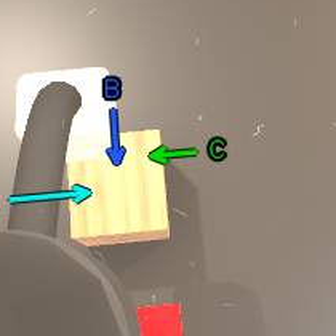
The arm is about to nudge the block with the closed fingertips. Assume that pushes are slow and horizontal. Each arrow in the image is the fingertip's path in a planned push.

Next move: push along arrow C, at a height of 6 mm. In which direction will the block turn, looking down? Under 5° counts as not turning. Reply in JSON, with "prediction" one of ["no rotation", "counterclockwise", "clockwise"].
{"prediction": "counterclockwise"}
